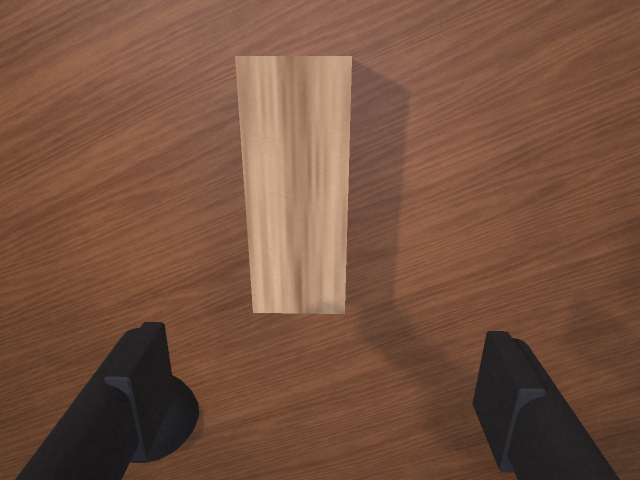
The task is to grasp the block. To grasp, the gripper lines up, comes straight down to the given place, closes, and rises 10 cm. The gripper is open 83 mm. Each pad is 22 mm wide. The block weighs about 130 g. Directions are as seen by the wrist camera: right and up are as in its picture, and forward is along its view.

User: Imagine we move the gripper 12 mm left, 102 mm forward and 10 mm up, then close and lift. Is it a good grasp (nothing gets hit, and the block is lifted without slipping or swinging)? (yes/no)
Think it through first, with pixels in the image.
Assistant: Open fingertips: (216, 283) and (380, 288)
Their height above the table: 25 mm
Way in: clear.
The fingers overlap it by 23 mm from their tips.
Width at the pads: 41 mm
Once gripped, the pads press on it head-on.
Weight: about 130 g
Center of mass: (300, 183), 51 mm horizontally from the middle of where it's gripped
The pads can hold that.
Answer: yes
